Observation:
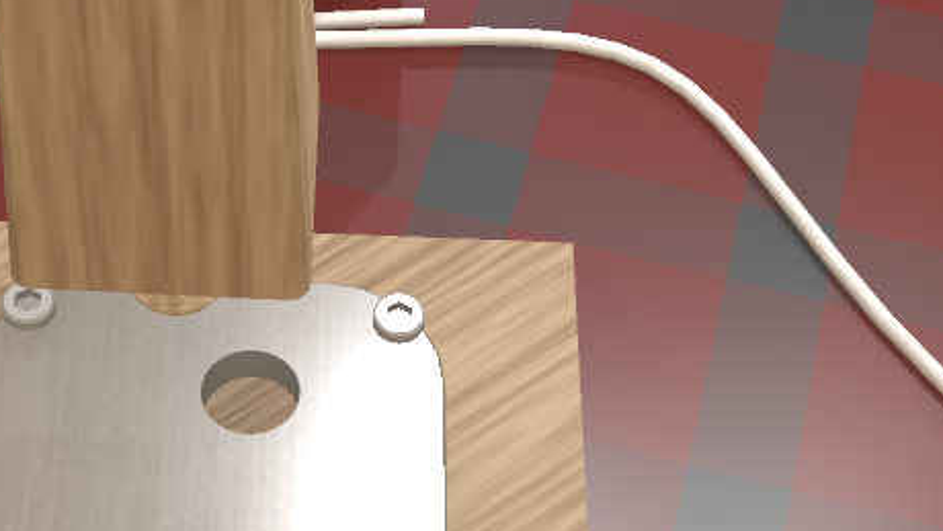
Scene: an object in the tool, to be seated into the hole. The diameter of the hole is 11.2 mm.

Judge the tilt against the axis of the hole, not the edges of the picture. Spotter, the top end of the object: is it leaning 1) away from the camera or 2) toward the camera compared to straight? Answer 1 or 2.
1

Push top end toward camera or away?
toward

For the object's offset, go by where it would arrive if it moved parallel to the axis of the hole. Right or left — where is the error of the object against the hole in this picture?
Left

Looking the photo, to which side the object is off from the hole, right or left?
Left

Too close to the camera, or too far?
Too close.

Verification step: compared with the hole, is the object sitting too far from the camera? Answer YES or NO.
NO
